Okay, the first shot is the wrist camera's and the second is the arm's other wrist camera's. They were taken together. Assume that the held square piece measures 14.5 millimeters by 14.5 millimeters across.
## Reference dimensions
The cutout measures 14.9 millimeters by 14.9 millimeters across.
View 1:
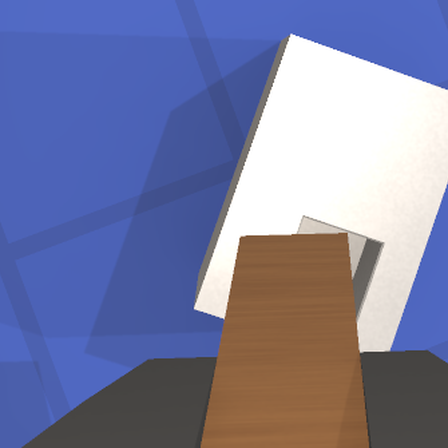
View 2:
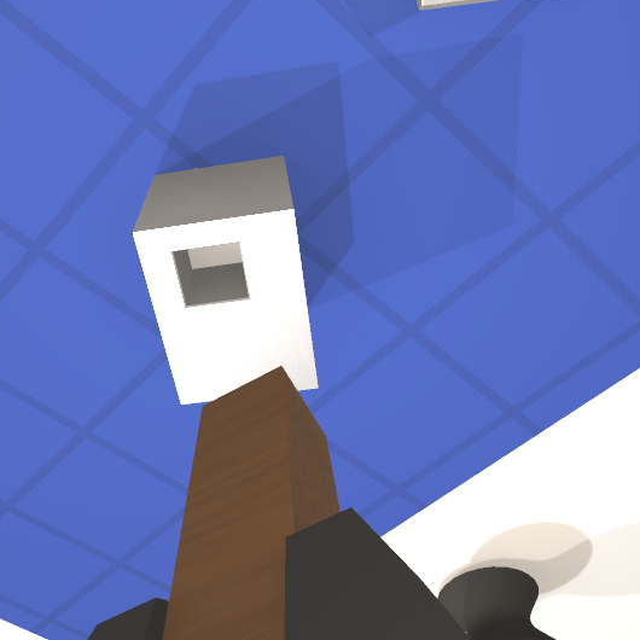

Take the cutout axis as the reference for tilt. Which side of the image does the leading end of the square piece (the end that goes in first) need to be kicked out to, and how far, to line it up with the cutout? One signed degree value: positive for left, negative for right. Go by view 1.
5°
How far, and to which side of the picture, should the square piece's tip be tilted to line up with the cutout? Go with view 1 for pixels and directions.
5° to the left
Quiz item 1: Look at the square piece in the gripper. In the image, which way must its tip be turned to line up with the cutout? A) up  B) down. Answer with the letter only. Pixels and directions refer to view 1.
B
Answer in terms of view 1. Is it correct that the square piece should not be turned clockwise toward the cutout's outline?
No
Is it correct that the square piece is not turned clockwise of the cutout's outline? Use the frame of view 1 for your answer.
Yes
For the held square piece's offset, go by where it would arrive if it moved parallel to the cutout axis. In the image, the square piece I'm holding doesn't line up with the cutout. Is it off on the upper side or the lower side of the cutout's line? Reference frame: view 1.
upper
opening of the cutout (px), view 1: [329, 270]
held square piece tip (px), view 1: [295, 284]
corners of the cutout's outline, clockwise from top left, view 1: [304, 217], [382, 244], [354, 323], [276, 297]
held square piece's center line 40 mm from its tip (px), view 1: [289, 447]
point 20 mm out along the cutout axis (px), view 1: [342, 294]
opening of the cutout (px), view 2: [211, 275]
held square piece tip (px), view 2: [264, 421]
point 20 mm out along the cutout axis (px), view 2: [206, 332]
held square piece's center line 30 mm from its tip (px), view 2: [267, 590]
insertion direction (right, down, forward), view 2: [0.00, -0.43, 0.90]
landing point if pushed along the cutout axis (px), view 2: [258, 279]
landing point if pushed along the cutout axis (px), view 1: [279, 237]
